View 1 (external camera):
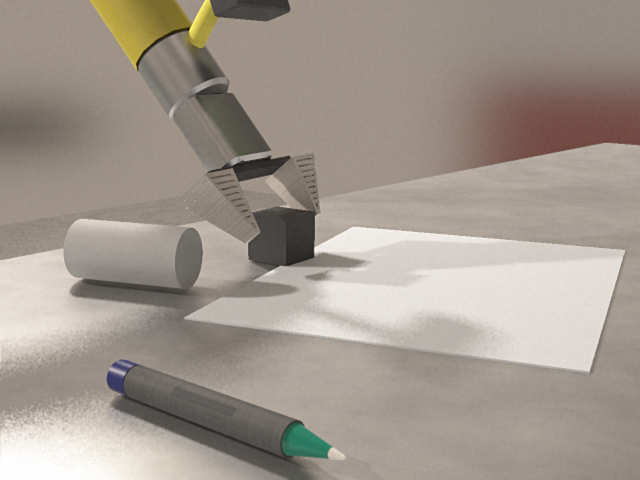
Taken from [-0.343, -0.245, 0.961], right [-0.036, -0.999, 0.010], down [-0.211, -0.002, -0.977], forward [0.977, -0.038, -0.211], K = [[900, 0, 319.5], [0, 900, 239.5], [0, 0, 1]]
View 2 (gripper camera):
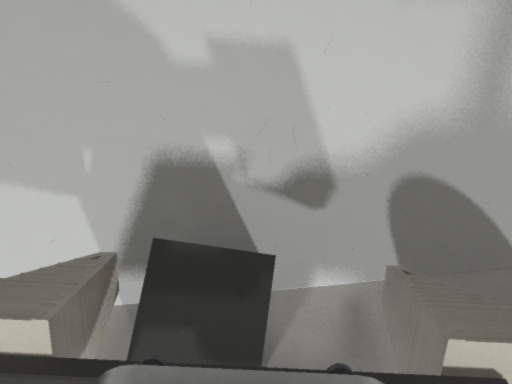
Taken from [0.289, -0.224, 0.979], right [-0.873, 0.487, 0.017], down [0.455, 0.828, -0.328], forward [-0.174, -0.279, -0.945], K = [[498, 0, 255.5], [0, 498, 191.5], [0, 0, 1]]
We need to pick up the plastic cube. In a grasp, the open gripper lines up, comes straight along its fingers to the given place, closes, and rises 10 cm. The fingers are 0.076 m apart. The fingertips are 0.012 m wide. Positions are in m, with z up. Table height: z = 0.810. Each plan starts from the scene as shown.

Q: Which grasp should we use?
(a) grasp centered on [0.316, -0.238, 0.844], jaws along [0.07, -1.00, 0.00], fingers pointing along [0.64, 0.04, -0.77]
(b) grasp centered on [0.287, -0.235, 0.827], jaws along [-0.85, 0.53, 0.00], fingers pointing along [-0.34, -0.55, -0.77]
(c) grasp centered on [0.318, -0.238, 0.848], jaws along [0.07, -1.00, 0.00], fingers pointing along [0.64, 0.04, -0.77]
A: (b)

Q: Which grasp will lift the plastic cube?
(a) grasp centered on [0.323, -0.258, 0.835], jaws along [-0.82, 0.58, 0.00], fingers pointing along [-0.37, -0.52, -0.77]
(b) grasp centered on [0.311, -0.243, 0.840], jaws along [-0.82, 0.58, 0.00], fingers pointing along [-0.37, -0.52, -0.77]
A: (b)

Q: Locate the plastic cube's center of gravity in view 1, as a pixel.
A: [281, 235]

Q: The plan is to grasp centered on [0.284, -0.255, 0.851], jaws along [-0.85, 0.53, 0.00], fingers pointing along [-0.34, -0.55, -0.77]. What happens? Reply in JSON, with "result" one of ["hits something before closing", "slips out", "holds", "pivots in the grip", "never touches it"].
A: {"result": "never touches it"}

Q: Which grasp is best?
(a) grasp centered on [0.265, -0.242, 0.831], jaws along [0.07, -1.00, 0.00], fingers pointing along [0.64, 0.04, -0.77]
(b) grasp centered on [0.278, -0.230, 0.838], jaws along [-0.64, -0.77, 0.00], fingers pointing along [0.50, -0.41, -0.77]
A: (b)

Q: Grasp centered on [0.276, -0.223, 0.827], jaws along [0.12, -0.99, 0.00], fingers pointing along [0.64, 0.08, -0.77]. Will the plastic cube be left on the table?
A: Yes.

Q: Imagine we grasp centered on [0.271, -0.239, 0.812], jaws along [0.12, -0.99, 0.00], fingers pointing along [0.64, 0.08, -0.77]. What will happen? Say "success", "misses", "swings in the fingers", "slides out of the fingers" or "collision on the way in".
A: collision on the way in

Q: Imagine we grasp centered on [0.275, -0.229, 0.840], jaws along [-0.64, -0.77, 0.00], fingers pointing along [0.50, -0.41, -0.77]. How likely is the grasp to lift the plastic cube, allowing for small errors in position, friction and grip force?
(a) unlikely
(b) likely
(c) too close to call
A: c
